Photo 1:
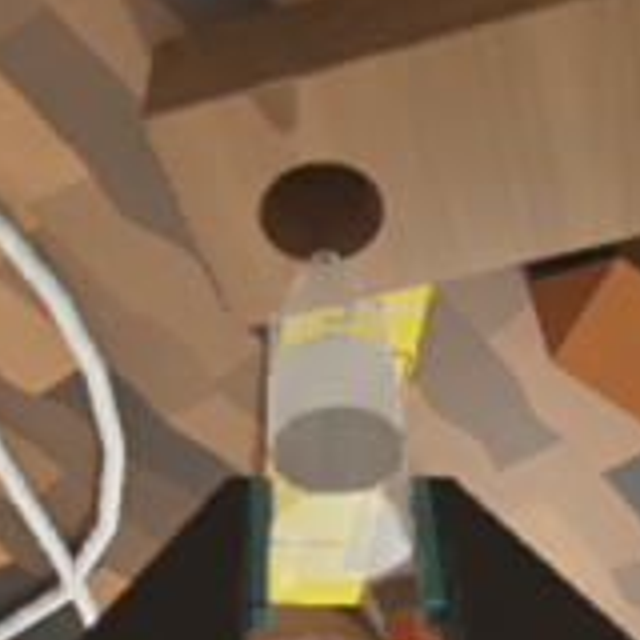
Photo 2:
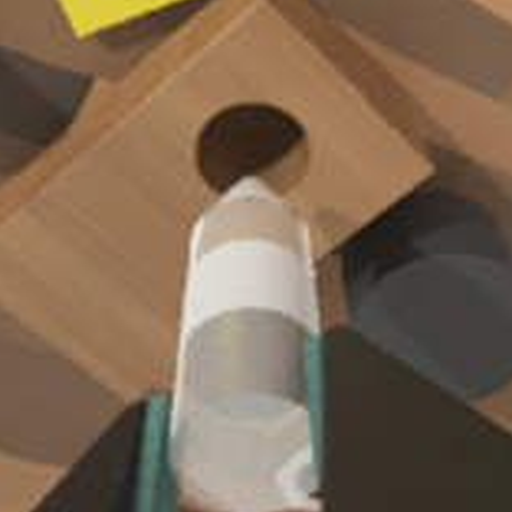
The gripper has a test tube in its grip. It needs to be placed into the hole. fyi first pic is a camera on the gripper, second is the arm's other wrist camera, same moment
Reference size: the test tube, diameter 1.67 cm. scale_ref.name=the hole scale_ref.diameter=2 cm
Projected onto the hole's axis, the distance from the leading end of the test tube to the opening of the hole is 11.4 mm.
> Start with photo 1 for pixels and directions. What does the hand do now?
It's lined up and straight, so guide it straight in.
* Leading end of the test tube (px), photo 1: (324, 261)
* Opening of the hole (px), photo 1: (321, 214)
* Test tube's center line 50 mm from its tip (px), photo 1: (342, 537)
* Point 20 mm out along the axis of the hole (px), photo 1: (327, 296)
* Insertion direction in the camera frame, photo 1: [-0.02, -0.65, 0.76]
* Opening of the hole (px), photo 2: (252, 154)
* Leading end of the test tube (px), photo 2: (251, 188)
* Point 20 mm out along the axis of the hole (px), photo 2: (252, 221)
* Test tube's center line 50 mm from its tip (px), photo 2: (250, 455)
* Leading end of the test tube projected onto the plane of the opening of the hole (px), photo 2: (251, 152)
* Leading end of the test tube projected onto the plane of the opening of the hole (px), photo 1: (321, 216)
